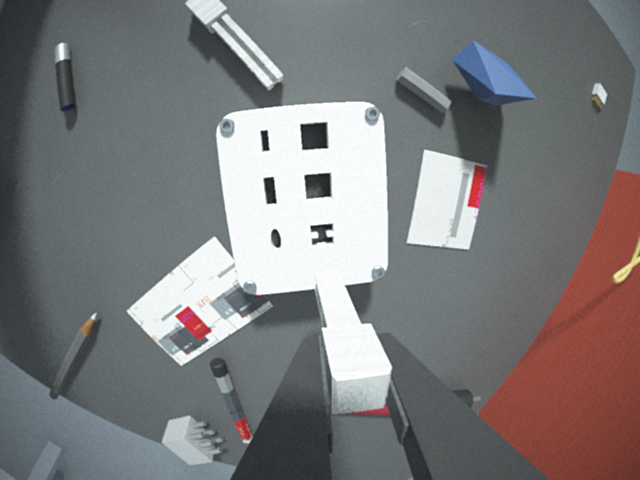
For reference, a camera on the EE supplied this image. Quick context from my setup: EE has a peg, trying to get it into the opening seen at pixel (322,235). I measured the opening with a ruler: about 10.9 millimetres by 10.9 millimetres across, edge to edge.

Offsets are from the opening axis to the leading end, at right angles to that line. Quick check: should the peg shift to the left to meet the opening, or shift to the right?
It should shift to the right.
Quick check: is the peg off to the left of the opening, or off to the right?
It's off to the left.
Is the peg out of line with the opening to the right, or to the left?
left
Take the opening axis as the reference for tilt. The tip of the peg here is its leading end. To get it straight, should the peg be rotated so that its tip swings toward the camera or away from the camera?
Toward the camera
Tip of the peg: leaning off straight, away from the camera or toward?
Away
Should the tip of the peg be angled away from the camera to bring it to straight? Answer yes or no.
no
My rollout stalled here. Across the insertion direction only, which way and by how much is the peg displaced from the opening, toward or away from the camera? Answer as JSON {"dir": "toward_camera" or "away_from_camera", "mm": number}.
{"dir": "away_from_camera", "mm": 13}
